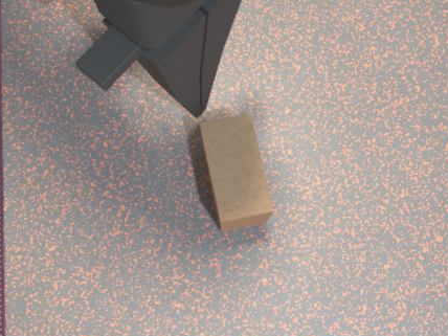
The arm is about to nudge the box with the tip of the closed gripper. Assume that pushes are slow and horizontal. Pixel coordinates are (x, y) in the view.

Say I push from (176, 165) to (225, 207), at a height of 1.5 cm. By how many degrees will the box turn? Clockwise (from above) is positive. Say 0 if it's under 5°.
-17
